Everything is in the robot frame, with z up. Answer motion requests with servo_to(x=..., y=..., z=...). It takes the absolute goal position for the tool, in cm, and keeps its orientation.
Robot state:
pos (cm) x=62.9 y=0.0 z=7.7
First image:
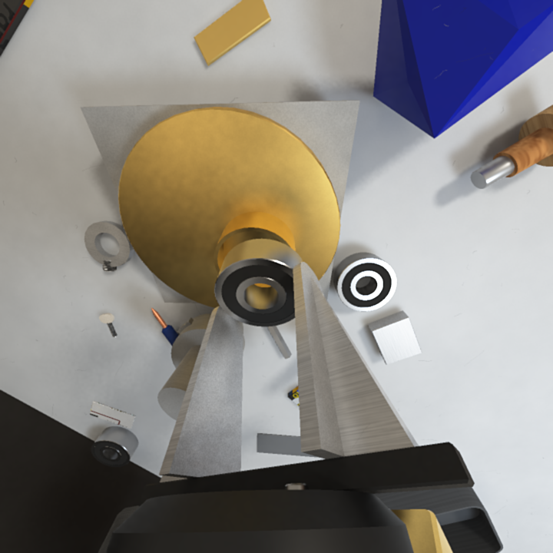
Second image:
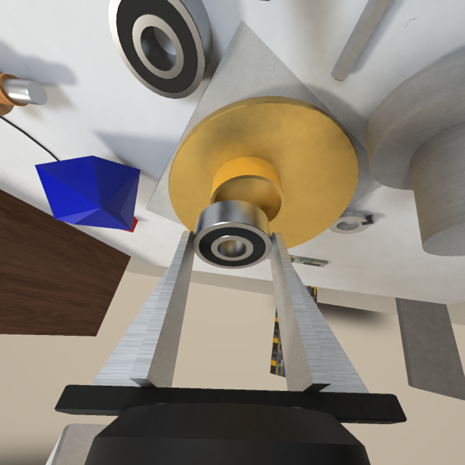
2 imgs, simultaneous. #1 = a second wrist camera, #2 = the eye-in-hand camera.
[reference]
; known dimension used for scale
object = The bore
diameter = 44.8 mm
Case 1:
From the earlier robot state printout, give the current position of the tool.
x=62.9 y=0.0 z=7.7
